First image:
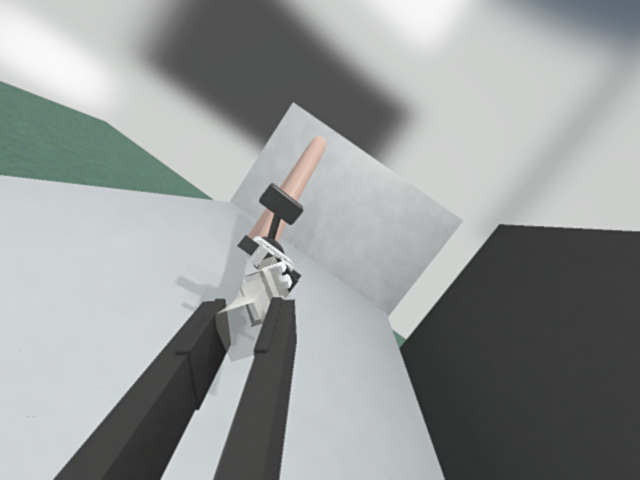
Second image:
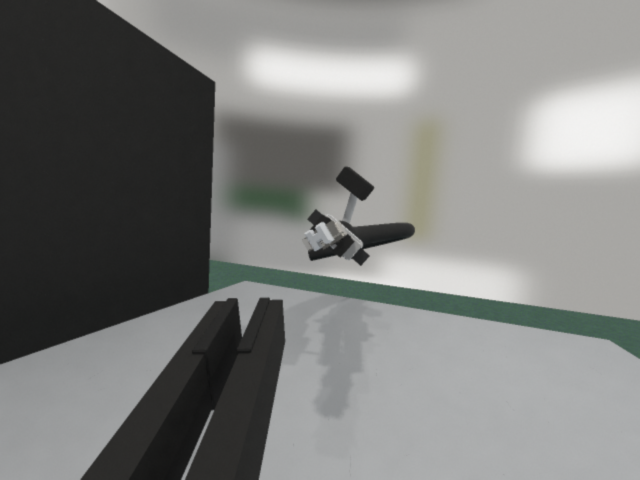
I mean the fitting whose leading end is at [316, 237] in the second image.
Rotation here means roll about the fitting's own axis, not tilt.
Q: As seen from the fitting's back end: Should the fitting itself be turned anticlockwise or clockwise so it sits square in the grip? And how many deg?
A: Clockwise, 18°

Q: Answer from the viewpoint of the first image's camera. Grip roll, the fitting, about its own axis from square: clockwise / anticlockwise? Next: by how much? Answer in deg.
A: Anticlockwise, 18°
